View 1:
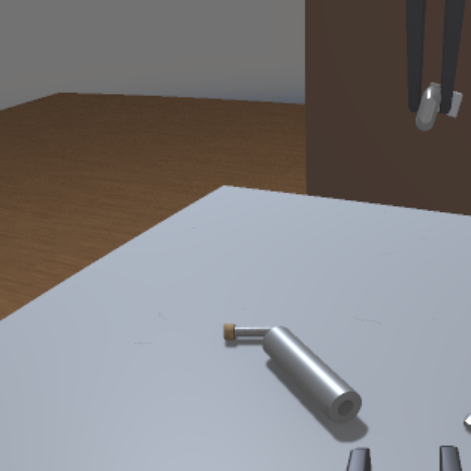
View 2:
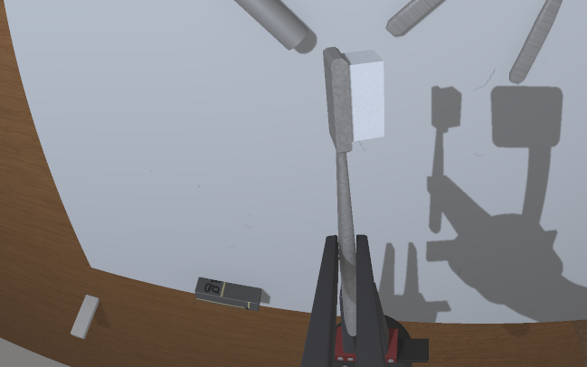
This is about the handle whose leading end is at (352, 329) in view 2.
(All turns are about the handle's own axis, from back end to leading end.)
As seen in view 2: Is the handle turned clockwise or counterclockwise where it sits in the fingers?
counterclockwise
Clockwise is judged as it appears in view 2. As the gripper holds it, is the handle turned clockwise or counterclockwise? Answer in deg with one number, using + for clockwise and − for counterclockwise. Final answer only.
-13
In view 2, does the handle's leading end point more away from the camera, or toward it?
away
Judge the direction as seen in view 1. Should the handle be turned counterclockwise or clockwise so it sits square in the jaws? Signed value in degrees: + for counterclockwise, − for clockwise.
+13
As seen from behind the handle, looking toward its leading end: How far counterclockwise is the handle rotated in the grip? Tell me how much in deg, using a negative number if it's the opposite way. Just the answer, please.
+13
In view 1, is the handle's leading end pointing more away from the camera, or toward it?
toward
